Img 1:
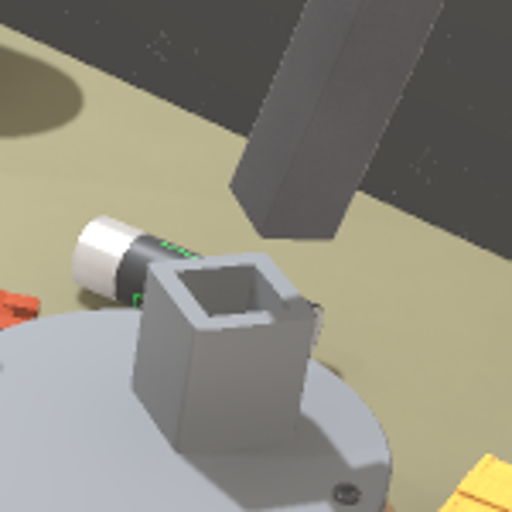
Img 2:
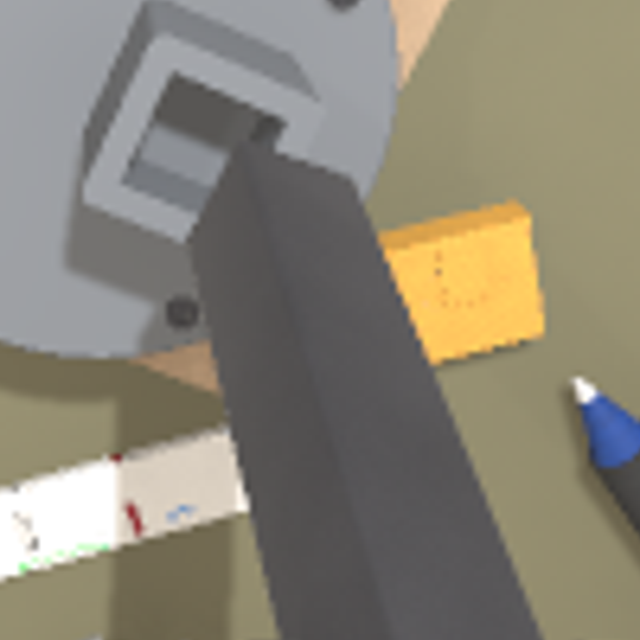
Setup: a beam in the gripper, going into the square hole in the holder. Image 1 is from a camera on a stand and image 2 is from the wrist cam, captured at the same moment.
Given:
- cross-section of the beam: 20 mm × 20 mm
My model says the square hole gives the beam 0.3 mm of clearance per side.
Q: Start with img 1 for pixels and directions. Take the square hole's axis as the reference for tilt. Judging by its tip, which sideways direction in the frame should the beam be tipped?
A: Right
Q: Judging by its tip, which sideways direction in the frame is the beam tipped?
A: Left
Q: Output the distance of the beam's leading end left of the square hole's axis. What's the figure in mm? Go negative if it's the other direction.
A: -8
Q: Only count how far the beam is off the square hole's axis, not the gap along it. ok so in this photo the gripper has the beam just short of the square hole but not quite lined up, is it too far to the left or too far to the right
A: too far to the right
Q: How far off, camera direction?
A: 5 mm too far from the camera.
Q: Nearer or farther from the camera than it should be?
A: farther
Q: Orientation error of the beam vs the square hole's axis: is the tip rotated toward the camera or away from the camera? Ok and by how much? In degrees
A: 5° away
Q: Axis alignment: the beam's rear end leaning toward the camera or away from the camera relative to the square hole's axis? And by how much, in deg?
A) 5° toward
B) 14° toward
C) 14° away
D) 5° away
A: A
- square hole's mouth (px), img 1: (231, 289)
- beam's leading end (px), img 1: (281, 212)
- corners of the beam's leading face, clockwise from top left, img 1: (226, 183), (300, 186), (336, 240), (260, 239)
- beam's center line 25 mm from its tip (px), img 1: (320, 124)
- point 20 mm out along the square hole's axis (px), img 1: (244, 213)
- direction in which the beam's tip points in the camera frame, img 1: [-0.35, 0.79, 0.50]
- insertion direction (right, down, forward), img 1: [-0.15, 0.88, 0.44]
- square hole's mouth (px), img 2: (203, 152)
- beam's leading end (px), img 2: (270, 212)
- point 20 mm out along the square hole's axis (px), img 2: (213, 190)
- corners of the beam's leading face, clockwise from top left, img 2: (239, 137), (358, 179), (298, 282), (182, 246)
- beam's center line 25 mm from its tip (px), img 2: (301, 308)
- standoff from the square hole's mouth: 19 mm
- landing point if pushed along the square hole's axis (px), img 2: (255, 173)
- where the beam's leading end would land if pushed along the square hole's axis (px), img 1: (268, 285)
